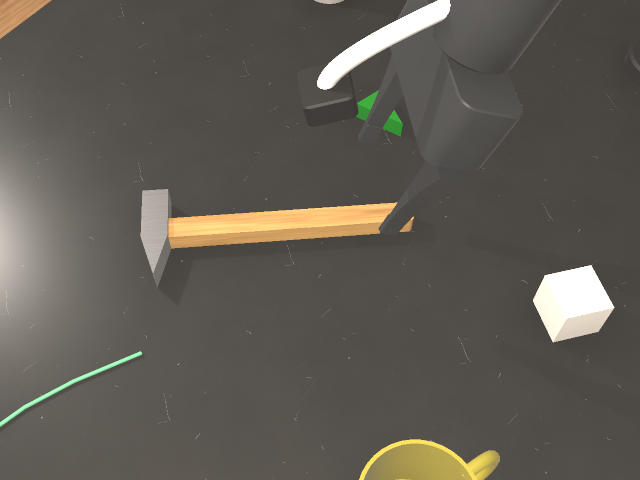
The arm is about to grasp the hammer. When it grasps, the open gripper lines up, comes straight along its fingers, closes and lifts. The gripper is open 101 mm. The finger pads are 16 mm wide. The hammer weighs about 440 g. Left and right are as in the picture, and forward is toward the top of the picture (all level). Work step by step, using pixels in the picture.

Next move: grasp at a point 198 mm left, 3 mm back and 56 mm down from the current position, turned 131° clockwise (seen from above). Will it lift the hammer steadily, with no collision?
Open fingertips: [124, 198] and [206, 245]
Their height above the table: 24 mm
Way in: clear.
The fingers overlap it by 4 mm from their tips.
They meet a corner or a slope.
That's too steep for friction to hold.
Answer: No
